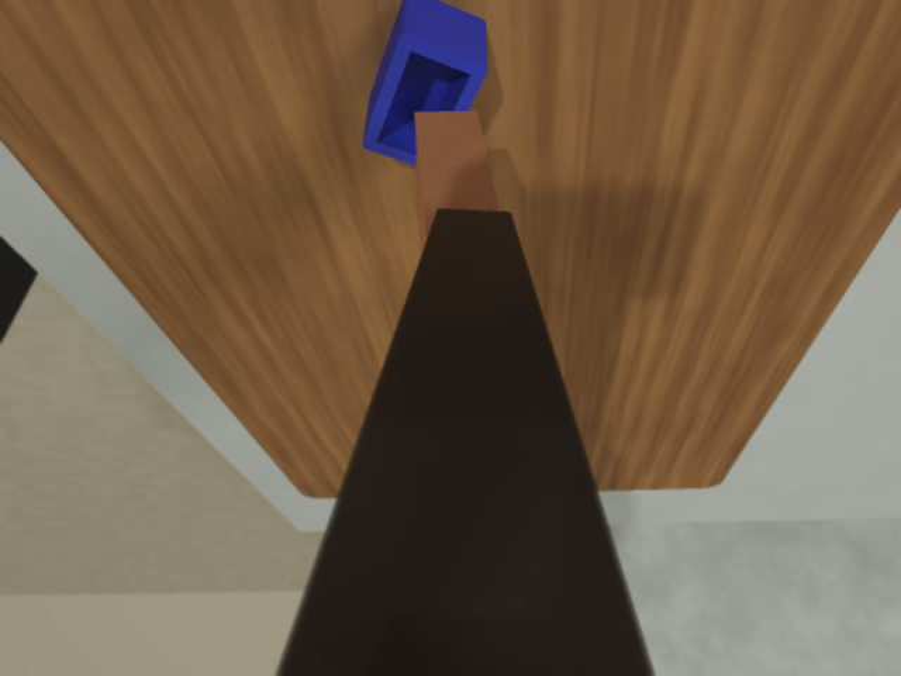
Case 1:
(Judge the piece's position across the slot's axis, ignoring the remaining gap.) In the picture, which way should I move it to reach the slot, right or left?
left
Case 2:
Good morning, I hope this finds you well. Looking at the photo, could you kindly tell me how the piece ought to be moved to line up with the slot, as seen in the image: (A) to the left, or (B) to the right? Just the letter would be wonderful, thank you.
A
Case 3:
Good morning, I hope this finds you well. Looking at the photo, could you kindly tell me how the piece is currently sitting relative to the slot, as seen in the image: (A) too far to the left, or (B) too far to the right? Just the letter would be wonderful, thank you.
B
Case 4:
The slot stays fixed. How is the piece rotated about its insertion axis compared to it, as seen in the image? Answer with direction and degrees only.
counterclockwise 21 degrees
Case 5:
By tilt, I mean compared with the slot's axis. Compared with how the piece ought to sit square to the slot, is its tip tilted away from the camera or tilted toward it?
Away from the camera
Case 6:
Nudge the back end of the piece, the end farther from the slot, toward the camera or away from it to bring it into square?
Away from it
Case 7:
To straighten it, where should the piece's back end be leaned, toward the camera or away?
It should be leaned away from the camera.
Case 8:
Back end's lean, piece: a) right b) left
a
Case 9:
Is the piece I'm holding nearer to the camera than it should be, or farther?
It's farther than it should be.
